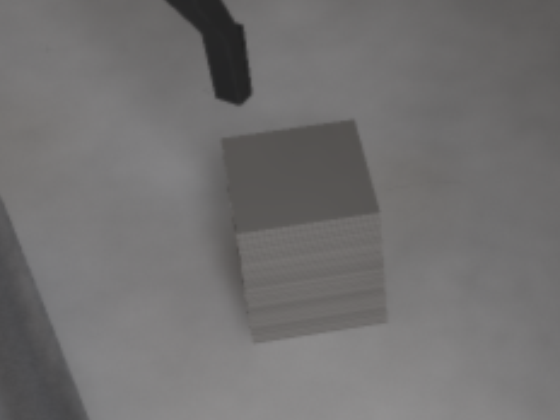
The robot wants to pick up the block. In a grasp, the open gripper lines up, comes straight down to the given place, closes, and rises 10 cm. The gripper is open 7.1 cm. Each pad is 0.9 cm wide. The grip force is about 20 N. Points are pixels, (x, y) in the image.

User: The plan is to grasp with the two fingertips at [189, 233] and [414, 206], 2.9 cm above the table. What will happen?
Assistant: It's held firmly, and lifts cleanly.
